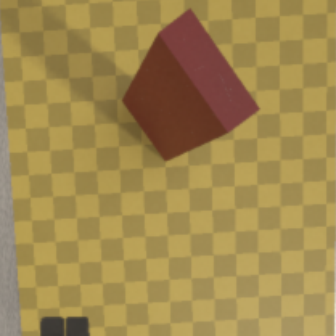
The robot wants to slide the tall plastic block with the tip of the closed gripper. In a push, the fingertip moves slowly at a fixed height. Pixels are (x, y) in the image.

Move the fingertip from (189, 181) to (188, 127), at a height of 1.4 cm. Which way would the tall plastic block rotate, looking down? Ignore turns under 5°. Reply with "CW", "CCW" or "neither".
CCW
